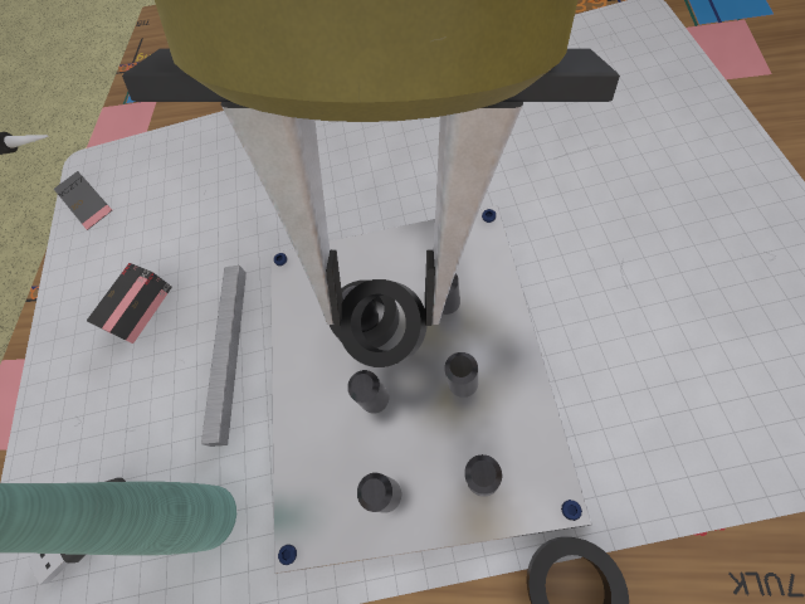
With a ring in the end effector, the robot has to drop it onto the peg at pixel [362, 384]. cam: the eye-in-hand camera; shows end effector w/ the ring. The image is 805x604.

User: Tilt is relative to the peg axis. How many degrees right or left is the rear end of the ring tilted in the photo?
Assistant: 8° left.
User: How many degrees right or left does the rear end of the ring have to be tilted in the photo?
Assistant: 8° right.
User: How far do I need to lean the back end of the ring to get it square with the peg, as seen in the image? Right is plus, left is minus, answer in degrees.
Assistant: 8°
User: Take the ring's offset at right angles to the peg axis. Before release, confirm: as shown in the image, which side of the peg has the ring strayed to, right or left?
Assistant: Right
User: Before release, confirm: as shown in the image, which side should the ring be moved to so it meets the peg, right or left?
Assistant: Left
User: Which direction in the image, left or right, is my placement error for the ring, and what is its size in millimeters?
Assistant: Right, 10.5 mm
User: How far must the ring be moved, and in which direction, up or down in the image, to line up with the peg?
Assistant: 19.4 mm down
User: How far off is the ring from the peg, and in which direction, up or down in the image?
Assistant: 19.4 mm up
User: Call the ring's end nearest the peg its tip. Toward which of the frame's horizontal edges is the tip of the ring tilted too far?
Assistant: Toward the top edge
